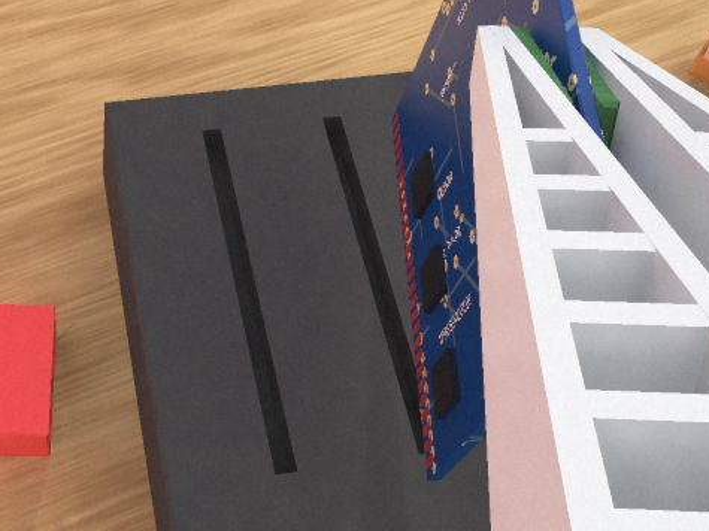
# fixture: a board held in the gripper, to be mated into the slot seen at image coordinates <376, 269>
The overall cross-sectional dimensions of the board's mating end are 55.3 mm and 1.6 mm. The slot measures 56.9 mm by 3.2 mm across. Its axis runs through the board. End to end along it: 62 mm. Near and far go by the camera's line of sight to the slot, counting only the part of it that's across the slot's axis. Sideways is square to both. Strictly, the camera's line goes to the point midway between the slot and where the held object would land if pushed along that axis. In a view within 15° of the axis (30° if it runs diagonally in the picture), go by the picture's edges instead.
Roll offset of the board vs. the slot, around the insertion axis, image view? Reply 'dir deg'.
cw 11

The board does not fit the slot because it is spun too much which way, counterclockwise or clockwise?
clockwise

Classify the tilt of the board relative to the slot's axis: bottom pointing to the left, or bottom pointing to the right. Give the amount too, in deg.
0°

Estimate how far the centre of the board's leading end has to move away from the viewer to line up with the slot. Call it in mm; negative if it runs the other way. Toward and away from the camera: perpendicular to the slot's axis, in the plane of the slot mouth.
+5.1

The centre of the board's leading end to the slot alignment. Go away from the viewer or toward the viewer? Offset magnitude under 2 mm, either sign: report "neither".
Away
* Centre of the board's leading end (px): [412, 284]
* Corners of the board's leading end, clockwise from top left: [391, 126], [401, 126], [438, 475], [426, 474]
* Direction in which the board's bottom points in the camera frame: [-0.04, 0.56, 0.83]
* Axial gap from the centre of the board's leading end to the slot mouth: 10.9 mm
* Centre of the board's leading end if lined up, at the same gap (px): [392, 237]
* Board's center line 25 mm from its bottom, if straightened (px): [462, 200]
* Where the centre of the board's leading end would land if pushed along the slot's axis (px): [395, 313]
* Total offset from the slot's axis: 7.6 mm
